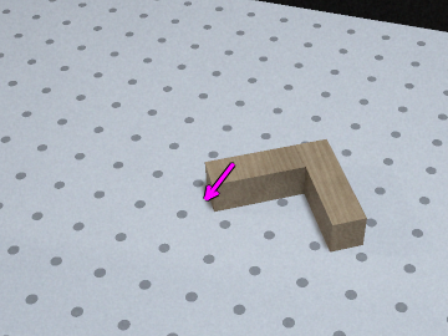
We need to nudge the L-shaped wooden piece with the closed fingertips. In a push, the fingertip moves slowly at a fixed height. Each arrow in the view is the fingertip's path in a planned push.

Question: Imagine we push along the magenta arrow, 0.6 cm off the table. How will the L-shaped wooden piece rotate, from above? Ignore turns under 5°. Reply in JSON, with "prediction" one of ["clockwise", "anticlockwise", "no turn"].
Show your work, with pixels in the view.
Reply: The push goes from [232, 164] to [206, 198].
In the view, it goes mostly down.
The center of mass is at [294, 186]. Projected to the push's height, it's at [294, 195].
The push's line passes left of the center of mass.
Pushing down, left of the center of mass, turns it counterclockwise.
Answer: {"prediction": "anticlockwise"}
